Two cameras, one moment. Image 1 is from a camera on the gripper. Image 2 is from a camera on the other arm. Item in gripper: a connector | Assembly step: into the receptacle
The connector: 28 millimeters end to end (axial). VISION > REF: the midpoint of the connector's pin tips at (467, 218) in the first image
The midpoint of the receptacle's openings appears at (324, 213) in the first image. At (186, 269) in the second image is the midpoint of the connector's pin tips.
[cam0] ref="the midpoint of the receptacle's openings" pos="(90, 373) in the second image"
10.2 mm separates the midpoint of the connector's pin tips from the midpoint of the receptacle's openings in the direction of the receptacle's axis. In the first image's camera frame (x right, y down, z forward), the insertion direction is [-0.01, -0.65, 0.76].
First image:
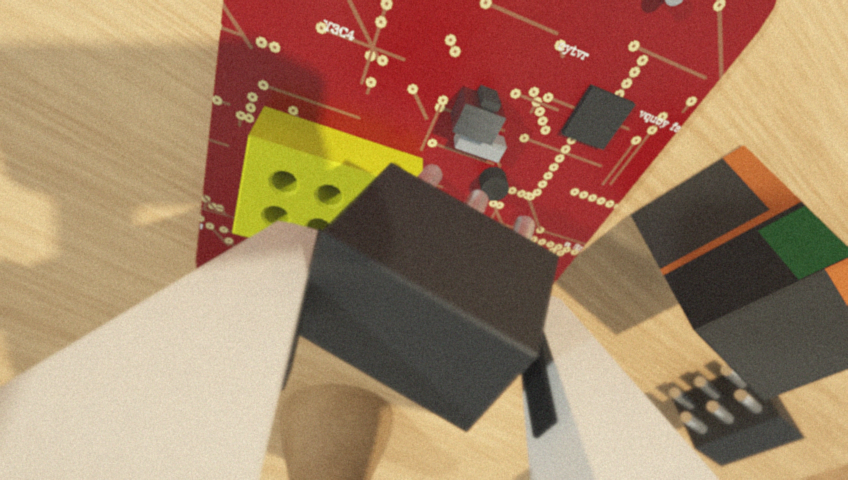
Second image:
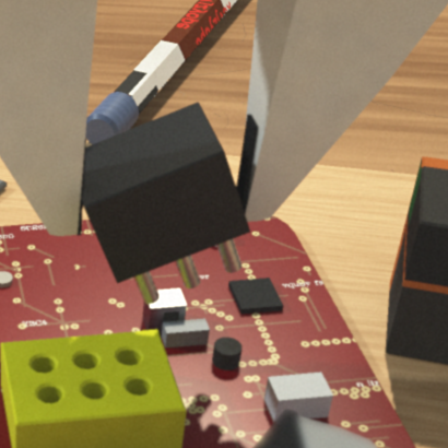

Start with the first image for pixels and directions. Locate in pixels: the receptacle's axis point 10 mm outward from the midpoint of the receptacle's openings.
(315, 250)
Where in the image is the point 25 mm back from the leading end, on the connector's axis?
(410, 321)
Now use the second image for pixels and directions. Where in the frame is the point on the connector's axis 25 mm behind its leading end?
(148, 167)
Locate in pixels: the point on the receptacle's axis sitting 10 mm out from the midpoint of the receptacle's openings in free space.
(92, 331)
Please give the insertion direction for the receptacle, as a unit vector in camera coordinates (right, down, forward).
[0.01, 0.79, 0.62]
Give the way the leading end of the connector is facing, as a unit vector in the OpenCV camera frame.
[0.37, 0.70, 0.61]
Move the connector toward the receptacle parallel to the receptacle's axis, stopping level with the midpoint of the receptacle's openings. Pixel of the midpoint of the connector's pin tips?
(182, 311)
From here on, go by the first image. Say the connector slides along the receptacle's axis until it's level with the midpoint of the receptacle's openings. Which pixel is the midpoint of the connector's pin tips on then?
(462, 181)
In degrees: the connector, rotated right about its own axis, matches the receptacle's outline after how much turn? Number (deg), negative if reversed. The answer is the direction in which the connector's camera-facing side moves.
0
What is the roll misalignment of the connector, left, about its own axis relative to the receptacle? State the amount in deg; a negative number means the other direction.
0
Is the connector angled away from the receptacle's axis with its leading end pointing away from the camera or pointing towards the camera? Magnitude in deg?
away, 6°
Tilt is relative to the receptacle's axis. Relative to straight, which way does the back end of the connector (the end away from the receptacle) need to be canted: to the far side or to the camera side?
Far side
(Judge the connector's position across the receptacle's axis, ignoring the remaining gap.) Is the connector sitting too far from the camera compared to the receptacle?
No
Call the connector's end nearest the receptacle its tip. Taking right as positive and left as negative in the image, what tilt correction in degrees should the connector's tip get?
-21°
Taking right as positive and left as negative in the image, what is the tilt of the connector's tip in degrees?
21°
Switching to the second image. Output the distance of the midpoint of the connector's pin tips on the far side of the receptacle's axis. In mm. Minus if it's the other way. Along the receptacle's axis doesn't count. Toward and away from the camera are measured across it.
20
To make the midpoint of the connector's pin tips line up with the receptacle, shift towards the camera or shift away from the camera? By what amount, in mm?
towards, 20 mm
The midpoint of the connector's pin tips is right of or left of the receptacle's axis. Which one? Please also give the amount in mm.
right, 16 mm
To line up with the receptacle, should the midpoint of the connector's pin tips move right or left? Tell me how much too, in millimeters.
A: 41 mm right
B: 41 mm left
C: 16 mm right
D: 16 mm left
D
